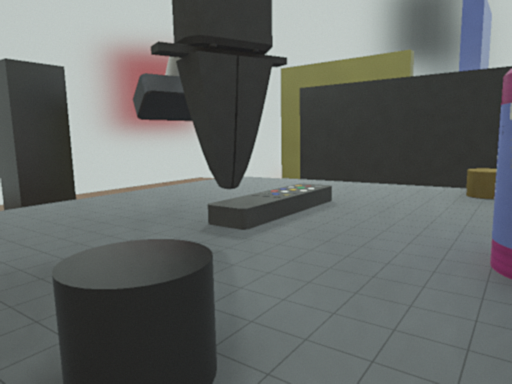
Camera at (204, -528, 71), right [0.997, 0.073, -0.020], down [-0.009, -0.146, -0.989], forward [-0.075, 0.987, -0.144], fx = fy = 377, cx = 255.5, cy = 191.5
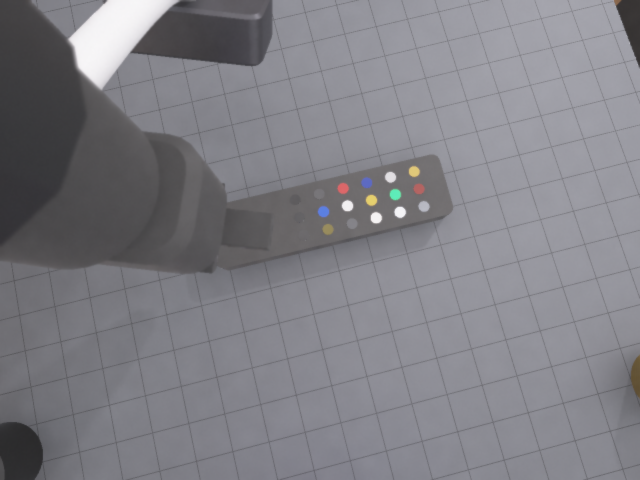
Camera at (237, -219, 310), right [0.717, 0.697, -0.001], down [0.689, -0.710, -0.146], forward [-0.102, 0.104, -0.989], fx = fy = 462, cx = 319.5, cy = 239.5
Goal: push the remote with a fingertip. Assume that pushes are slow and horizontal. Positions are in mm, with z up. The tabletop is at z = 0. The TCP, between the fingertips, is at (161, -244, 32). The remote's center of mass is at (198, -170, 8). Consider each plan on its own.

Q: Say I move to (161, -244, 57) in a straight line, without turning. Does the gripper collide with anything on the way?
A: No

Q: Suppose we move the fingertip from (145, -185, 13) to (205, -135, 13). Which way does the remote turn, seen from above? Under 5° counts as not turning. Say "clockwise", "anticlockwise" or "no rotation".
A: clockwise

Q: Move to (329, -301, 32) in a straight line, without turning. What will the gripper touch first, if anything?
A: The bottle

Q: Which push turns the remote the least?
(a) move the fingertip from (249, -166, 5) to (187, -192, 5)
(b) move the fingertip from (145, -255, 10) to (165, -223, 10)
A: (b)

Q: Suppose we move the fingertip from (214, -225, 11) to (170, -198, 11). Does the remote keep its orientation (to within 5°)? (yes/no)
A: no

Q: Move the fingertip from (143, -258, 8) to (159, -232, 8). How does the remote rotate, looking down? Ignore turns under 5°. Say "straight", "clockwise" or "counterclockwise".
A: straight

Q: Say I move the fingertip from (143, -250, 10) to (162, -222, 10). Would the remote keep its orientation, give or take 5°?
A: Yes

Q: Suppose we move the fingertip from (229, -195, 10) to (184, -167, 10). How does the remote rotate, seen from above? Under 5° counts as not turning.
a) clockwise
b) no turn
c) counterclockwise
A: a

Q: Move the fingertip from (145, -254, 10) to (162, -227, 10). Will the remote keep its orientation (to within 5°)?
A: Yes

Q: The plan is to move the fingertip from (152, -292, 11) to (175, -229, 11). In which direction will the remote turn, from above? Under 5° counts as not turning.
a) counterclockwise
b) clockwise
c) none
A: c

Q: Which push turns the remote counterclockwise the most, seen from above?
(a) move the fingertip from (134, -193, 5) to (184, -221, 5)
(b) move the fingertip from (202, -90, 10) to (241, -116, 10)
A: (a)

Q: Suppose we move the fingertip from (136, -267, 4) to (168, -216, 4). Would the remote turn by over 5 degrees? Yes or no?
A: No
